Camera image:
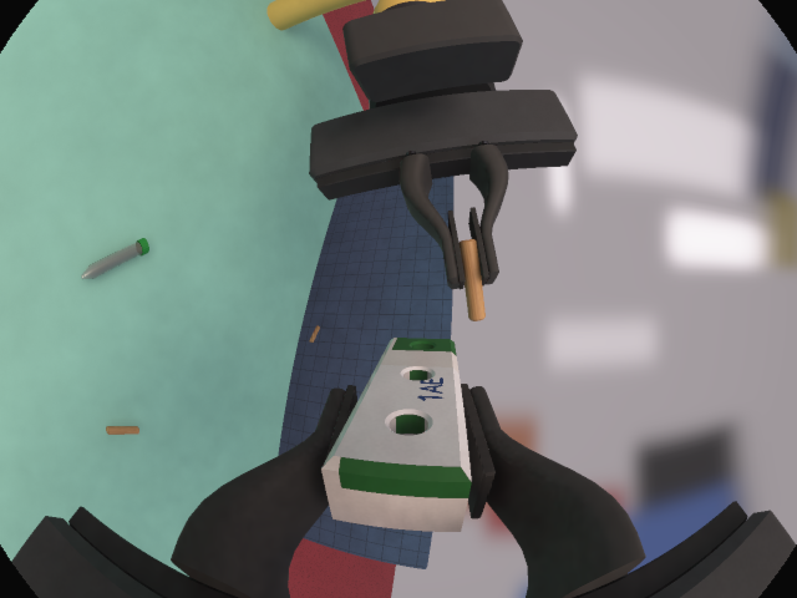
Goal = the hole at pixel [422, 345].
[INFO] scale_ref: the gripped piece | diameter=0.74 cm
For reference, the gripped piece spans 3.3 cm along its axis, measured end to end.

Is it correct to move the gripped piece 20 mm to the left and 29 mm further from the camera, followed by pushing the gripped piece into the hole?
No. That move goes the wrong way. Tilt the gripped piece's tail end 9 deg to the right, pivoting on its tip. Shift the gripped piece 20 mm to the left and 29 mm nearer to the camera. Then slide it straight in.
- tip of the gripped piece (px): (477, 319)
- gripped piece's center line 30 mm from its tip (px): (468, 248)
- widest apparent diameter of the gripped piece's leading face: 13 px
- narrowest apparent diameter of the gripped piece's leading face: 3 px
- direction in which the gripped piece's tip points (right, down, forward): [0.16, 0.98, 0.14]
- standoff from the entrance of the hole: 2 mm
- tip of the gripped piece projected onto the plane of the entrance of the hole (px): (477, 324)
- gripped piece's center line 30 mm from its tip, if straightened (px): (479, 247)
